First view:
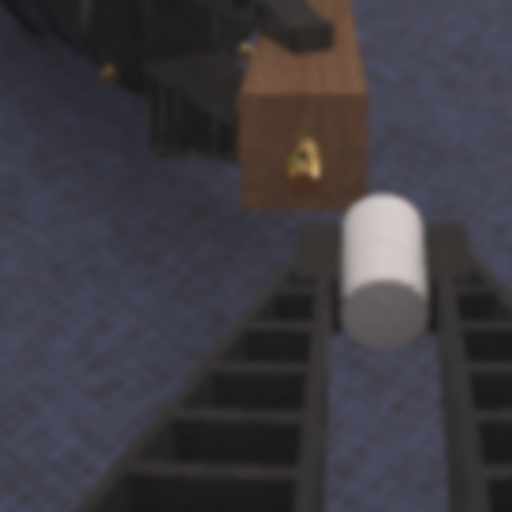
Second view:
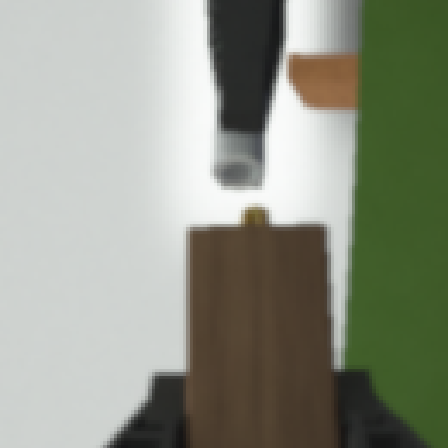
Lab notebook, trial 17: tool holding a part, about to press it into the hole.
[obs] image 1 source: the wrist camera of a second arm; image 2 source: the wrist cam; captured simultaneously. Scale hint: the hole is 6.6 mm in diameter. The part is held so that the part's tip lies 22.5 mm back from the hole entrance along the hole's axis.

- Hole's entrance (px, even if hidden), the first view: (382, 228)
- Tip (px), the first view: (302, 183)
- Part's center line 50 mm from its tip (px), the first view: (307, 87)
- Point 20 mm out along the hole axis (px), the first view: (381, 171)
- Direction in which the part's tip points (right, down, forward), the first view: [0.03, 0.34, -0.94]
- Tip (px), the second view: (255, 213)
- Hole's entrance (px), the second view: (238, 173)
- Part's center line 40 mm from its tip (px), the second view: (260, 396)
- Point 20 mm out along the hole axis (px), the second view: (236, 247)
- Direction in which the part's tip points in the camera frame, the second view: [-0.01, -0.80, 0.60]
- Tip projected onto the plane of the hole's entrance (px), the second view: (256, 128)
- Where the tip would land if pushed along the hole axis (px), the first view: (294, 248)
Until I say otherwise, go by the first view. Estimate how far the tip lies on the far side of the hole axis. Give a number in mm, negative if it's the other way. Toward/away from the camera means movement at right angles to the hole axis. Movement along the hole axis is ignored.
4
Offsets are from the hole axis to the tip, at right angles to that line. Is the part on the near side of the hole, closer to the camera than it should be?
No
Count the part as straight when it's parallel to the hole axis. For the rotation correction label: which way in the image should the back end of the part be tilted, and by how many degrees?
Right, 2°
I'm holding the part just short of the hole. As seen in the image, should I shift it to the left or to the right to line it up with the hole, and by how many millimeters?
To the right, 14 mm
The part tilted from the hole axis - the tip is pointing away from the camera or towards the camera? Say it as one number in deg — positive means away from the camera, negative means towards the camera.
-2
